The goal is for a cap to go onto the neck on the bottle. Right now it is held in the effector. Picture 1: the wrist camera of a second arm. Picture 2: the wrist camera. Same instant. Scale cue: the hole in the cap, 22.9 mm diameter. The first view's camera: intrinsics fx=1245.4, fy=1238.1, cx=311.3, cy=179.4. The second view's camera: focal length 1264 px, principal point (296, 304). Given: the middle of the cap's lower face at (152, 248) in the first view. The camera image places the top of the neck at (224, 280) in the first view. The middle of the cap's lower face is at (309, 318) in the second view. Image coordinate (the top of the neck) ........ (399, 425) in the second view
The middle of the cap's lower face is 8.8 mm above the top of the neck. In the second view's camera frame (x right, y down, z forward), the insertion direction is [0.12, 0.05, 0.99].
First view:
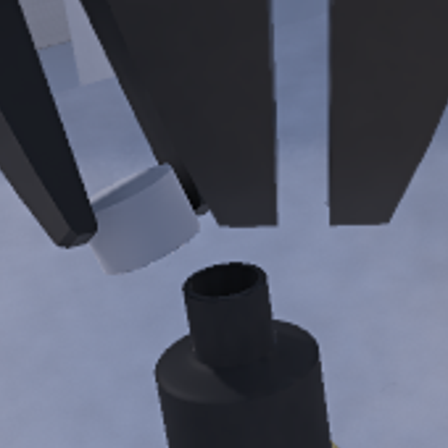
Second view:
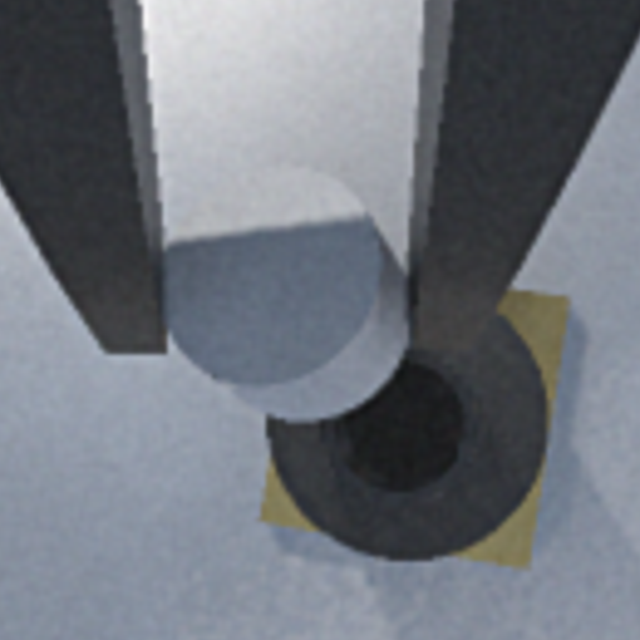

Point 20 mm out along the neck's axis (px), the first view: (212, 208)
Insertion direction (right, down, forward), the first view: [0.12, 0.92, 0.37]
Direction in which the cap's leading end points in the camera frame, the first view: [0.41, 0.88, 0.24]
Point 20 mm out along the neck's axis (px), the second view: (391, 433)
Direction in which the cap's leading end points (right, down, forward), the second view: [0.30, 0.31, 0.90]
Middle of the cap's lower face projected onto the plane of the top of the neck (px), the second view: (316, 320)
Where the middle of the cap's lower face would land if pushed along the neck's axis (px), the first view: (158, 279)
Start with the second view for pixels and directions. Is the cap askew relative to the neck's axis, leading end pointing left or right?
Right
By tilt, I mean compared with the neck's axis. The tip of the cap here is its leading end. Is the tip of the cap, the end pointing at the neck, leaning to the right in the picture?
Yes
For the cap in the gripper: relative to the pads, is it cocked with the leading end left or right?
Right
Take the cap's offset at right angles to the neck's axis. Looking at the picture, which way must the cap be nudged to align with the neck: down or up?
Down
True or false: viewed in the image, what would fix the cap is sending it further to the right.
True
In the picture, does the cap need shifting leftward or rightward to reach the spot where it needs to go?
It needs shifting rightward.
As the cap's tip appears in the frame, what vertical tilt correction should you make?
Tip tilted up
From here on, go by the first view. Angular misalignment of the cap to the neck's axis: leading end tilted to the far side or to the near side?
Near side
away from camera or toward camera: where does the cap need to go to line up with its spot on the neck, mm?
toward camera, 7.3 mm
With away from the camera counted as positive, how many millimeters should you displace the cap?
-7.3 mm
